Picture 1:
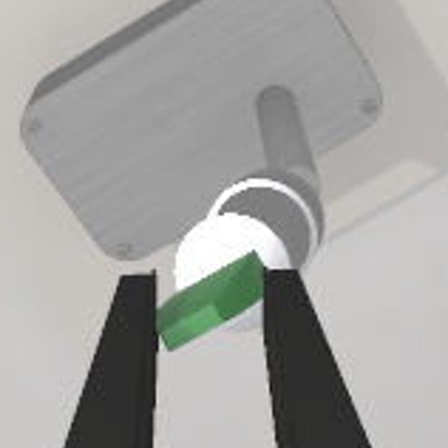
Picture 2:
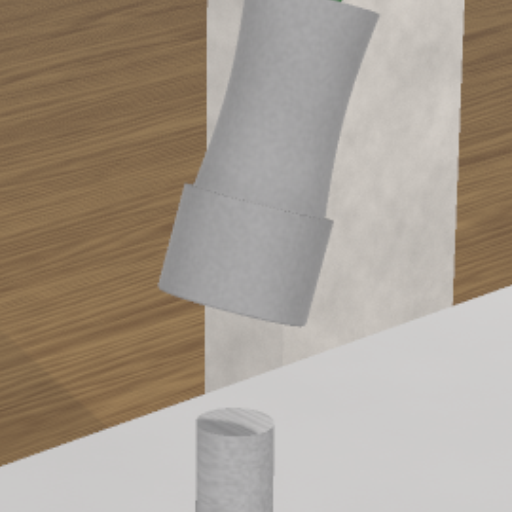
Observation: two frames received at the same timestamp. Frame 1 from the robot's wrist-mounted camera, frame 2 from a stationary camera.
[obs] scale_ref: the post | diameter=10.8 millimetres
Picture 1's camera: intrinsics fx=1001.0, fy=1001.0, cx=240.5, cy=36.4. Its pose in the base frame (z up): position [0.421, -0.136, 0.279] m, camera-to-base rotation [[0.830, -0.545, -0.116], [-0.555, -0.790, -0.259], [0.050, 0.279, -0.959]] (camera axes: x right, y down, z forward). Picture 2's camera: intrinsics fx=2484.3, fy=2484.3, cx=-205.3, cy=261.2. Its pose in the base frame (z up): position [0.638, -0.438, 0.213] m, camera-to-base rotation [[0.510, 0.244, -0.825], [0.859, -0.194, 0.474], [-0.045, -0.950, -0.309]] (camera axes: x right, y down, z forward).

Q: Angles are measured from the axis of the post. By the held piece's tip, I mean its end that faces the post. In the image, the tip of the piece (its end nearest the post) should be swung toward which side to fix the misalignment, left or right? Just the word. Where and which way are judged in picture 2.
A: right
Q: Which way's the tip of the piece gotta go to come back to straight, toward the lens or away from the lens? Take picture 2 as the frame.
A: Away
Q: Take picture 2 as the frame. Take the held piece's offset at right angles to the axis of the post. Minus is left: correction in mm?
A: 0.7 mm
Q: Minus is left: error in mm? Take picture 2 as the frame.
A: -0.7 mm
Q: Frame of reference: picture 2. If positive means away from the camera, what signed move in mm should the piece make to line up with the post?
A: -6.3 mm
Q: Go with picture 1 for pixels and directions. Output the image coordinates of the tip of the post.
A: [296, 189]
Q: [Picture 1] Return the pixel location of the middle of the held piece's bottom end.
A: [272, 221]
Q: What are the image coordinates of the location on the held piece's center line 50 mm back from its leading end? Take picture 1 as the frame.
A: [225, 282]
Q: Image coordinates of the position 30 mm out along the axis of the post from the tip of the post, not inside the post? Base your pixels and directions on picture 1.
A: [312, 257]
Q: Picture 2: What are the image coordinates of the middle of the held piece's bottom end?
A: [231, 307]
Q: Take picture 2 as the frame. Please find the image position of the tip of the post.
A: [235, 422]
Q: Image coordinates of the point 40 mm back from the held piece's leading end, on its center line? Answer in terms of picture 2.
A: [304, 29]
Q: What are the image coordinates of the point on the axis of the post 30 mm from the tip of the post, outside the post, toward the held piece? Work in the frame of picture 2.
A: [237, 217]
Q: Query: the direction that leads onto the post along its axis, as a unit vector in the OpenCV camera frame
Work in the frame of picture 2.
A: [0.04, 0.95, 0.31]
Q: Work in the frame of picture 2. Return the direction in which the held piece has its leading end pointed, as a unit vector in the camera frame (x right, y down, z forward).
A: [-0.24, 0.97, 0.10]
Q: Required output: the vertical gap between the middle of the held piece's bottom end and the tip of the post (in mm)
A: 14.8 mm
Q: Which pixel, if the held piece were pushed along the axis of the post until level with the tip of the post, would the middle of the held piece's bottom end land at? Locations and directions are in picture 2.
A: [230, 405]
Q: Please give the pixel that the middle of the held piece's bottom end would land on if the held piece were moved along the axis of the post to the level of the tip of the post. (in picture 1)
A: [266, 189]
